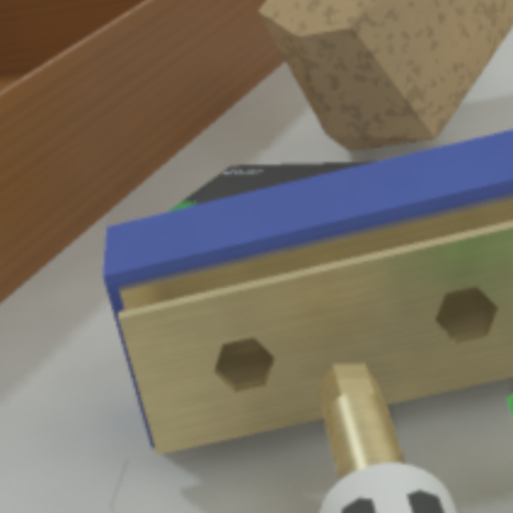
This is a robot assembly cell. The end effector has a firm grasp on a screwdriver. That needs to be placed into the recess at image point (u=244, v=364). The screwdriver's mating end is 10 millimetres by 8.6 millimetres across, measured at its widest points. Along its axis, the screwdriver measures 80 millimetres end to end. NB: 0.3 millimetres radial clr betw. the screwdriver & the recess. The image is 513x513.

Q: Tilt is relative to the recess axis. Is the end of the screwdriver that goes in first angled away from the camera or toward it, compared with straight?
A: toward

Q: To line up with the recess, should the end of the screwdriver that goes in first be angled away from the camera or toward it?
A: away

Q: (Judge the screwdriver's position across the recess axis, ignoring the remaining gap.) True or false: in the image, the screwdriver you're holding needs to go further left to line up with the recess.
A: True

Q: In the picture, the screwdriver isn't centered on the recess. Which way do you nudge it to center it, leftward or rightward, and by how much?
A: Leftward, 16 mm

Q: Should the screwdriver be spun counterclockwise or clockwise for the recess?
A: Counterclockwise
